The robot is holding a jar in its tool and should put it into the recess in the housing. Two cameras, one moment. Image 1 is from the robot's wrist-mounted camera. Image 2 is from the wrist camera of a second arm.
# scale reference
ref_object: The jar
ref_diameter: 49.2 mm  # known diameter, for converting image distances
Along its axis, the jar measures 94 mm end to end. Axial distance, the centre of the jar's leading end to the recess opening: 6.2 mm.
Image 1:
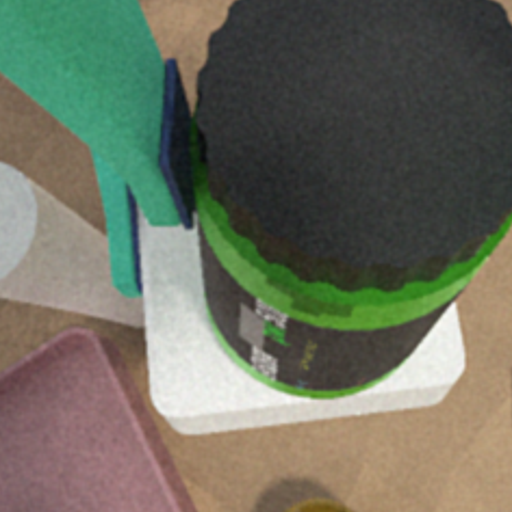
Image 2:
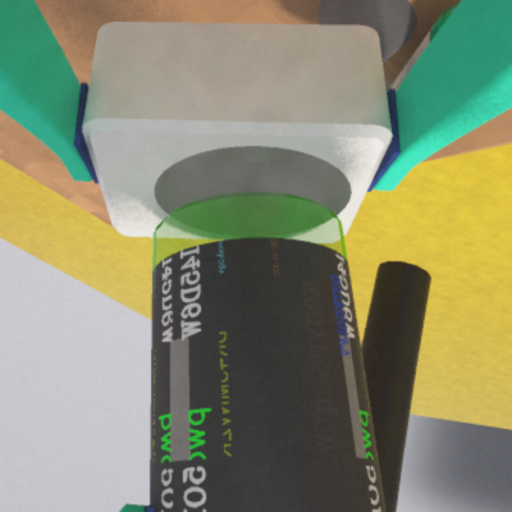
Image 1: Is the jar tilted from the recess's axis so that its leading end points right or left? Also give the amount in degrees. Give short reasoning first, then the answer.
Leading end at (318, 287)
50 mm back along its center line: (340, 210)
If it were straight, that would be at (321, 209)
The difference has a component of 19.6 px right
At about 5.84 px/mm, that's 19.6 / 5.84 = 3.4 mm
Its back end leans asin(3.4 / 50) = 4° that way, so its leading end points left
=> Left, 4 degrees

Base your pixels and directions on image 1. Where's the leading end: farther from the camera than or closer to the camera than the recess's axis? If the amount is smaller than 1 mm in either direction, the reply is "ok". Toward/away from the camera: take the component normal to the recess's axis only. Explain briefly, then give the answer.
Image 1: leading end at (318, 287), recess at (317, 264)
Image 2: leading end at (246, 230), recess at (251, 197)
Let g be the gap along the axis, d the offset away from image 1's camera, and s the offset to the right in image 1
s ≈ 0.3 mm
In image 1 it looks -5.0 mm out along the axis: 0.29 g + 0.96 d = -5.0
In image 2 it looks 8.7 mm out along the axis: 0.89 g - 0.45 d + 0.1 s = 8.7
Solving: g = 6.2 mm, d = -7.1 mm
=> Closer

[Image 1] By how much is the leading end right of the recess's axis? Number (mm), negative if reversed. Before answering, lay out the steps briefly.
Leading end at (318, 287), recess at (317, 264)
Gap along the axis ≈ 6.2 mm
Pushed straight in, it lands at (318, 295)
Its miss has a component of 1.2 px right
Scale that way ≈ 4.49 px/mm
Offset = 1.2 / 4.49 = 0.3 mm
=> 0.3

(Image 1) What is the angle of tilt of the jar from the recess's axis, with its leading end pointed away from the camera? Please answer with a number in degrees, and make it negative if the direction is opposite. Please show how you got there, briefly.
If it were straight, the jar would be seen about 16° from end-on
It's seen about 16° from end-on
Its back end leans 16 - 16 = 0°
=> 0
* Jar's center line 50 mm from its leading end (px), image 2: (260, 436)
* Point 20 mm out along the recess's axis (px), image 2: (251, 271)
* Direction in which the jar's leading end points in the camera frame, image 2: [-0.01, -0.87, 0.49]
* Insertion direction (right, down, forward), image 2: [0.05, -0.87, 0.49]
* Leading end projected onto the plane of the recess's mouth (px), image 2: (246, 209)
